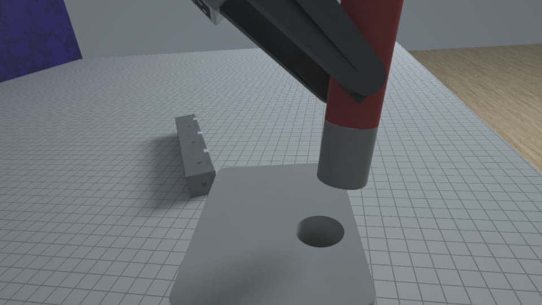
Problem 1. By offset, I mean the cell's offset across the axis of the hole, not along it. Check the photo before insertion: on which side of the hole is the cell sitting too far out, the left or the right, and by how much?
The right, 8.2 mm
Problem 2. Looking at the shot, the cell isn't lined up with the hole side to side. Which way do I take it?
Left
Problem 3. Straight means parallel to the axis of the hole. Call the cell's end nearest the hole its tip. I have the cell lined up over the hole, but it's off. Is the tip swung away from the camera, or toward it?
Toward the camera.
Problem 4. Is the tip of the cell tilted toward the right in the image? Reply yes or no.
no
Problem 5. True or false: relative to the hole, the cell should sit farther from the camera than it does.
False
